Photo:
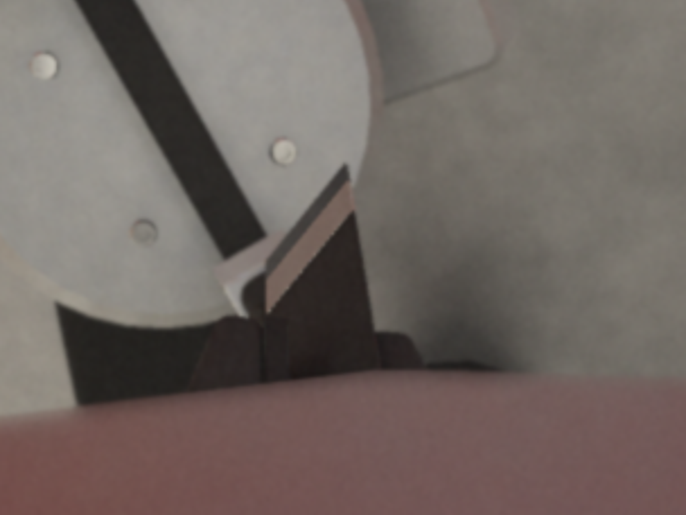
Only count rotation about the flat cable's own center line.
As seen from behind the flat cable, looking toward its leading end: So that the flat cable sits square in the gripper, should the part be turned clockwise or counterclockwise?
Counterclockwise
